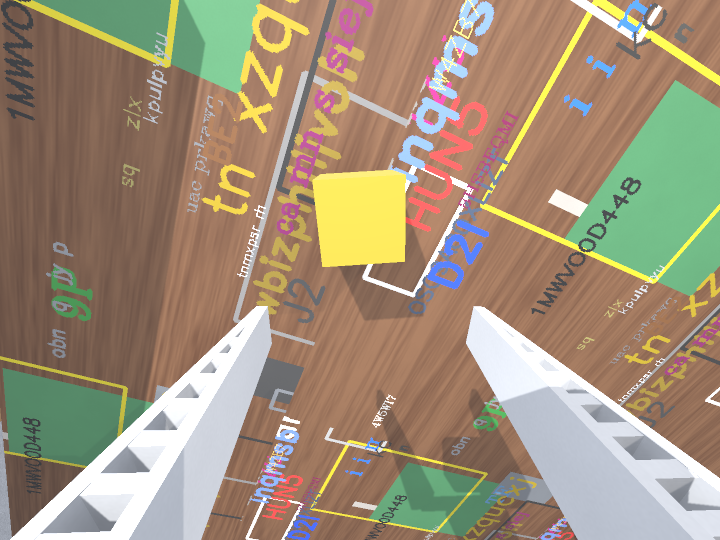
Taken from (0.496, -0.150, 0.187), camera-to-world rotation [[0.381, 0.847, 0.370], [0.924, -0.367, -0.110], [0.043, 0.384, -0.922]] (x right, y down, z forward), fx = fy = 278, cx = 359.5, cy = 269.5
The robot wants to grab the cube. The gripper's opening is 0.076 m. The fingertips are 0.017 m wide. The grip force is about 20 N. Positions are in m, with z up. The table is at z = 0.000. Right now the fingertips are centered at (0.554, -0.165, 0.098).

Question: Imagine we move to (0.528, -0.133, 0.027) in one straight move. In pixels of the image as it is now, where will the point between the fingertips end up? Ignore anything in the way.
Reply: (398, 199)

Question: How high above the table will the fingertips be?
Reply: 0.027 m

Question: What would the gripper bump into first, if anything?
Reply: The cube

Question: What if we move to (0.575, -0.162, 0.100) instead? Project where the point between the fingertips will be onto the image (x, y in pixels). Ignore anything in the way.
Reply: (398, 366)

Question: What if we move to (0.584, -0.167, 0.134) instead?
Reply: (413, 473)

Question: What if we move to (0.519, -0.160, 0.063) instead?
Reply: (346, 214)

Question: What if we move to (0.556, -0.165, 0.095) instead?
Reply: (372, 325)

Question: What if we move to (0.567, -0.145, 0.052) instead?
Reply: (408, 282)

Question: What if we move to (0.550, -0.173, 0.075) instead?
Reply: (347, 294)

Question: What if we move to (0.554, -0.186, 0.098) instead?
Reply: (322, 343)
